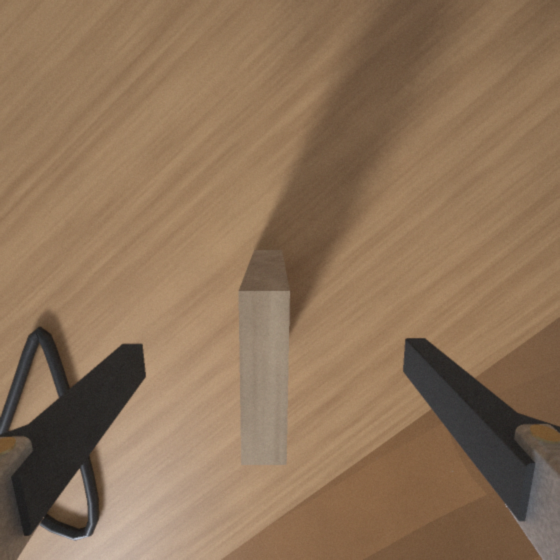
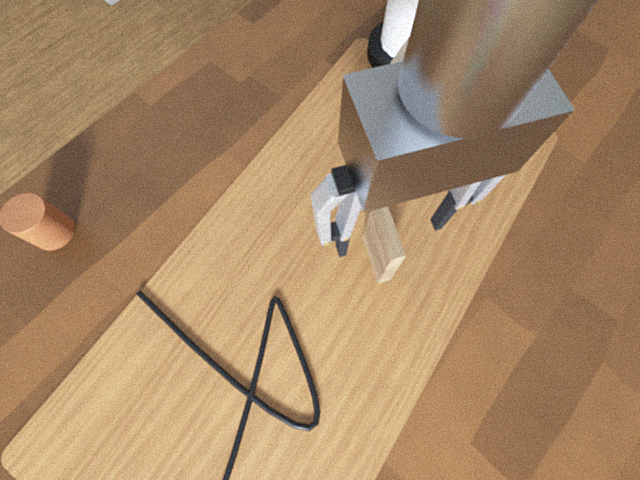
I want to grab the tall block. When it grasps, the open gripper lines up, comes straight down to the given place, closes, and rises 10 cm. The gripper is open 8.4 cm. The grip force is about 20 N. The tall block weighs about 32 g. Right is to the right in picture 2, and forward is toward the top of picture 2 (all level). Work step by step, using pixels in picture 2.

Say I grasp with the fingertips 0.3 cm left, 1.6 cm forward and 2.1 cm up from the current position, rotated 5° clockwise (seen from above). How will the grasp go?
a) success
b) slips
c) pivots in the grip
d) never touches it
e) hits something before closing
Open fingertips: (341, 219) and (435, 202)
Their height above the table: 8.1 cm
Way in: clear.
Between the pads: nothing. They close 0.4 cm short of it.
Answer: d
